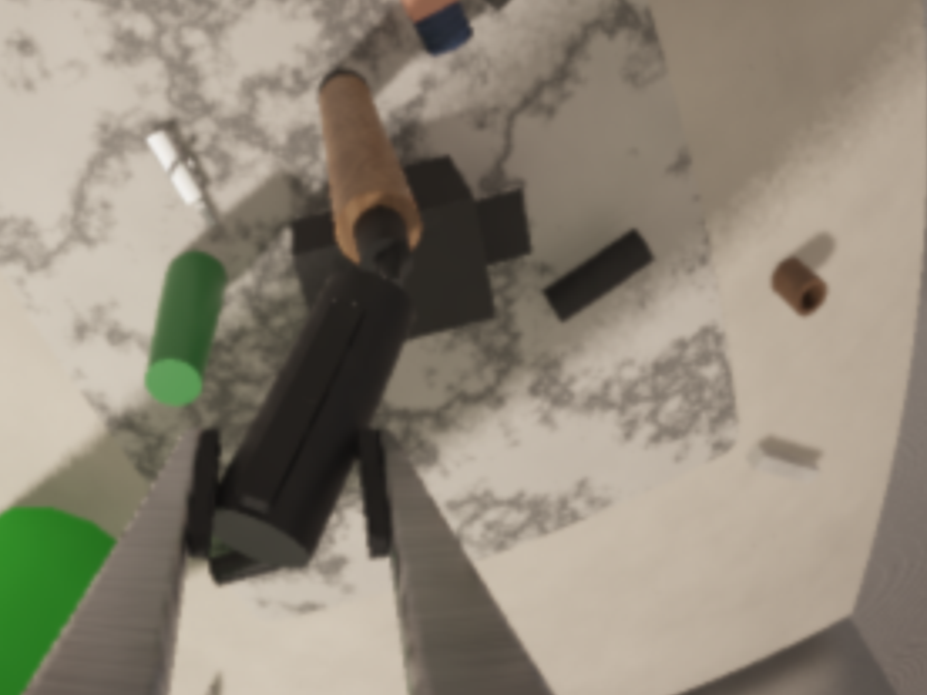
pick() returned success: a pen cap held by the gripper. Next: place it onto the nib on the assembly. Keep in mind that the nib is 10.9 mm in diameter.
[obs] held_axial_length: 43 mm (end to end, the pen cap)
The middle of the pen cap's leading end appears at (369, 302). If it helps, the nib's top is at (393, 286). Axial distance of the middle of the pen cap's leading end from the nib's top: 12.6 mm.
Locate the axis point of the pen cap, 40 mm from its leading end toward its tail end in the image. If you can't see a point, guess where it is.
(264, 522)

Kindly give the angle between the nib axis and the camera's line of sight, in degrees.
30 degrees

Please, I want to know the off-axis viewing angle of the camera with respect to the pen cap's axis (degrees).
52 degrees

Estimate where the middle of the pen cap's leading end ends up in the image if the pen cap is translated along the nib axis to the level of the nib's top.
(362, 265)

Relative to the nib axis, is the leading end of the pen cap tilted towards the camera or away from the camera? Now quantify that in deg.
towards, 14 degrees

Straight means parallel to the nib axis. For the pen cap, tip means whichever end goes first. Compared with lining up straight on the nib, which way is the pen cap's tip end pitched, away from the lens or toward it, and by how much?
Toward the lens, 14°

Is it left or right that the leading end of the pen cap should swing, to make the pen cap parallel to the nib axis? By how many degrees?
left, 27 degrees

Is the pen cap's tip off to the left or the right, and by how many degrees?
The right, 27°

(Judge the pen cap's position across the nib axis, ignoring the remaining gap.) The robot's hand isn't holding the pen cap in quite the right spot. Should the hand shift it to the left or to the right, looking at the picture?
It should shift it to the right.

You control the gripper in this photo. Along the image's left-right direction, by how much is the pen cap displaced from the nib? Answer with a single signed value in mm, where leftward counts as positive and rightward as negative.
+4 mm

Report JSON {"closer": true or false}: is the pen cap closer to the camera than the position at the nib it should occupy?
{"closer": true}

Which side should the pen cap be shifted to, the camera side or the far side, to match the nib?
The far side, 5 mm.
